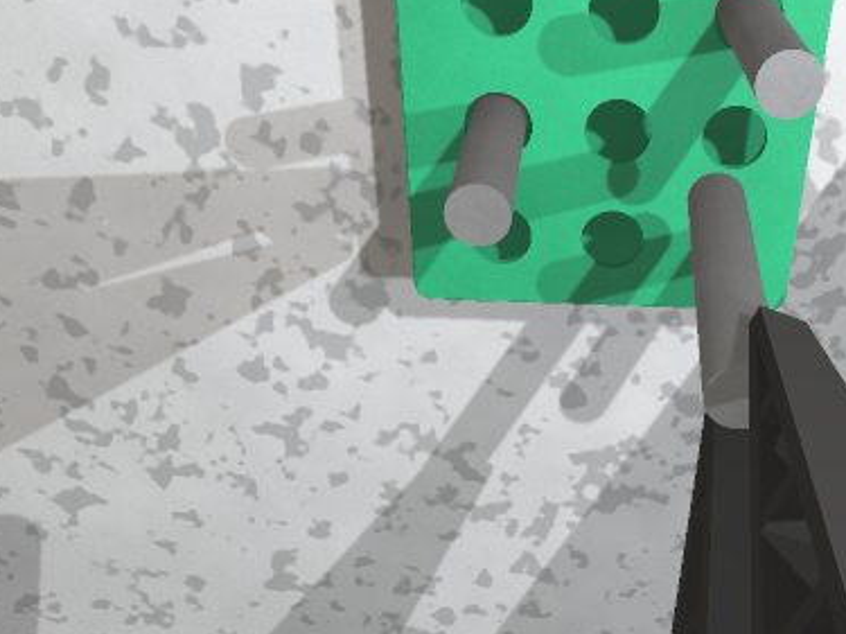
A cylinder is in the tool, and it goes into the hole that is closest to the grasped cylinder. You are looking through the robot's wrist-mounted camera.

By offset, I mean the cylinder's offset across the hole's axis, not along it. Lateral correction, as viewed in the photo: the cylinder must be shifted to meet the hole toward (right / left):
Right

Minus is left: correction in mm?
8 mm

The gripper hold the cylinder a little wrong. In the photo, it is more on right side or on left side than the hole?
Left side

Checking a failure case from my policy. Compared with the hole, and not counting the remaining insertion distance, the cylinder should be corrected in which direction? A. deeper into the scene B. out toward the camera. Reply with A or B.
B

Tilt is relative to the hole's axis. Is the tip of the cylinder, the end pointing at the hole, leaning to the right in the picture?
Yes
